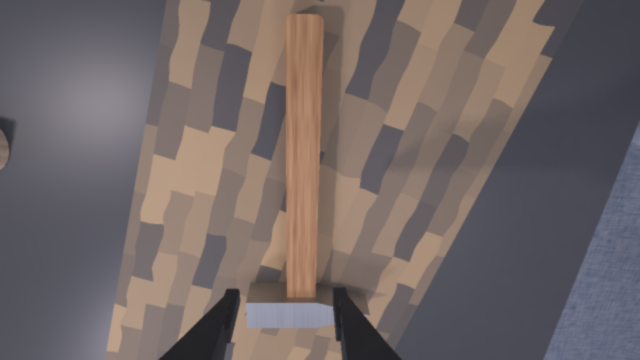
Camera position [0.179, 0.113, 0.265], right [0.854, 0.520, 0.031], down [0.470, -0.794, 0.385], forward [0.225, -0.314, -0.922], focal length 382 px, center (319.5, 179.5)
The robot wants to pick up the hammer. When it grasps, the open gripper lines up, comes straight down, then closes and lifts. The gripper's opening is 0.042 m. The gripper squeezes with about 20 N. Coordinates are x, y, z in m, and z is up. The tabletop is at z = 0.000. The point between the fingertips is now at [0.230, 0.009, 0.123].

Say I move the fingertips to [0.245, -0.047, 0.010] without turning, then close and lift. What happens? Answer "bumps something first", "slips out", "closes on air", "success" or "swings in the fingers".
bumps something first
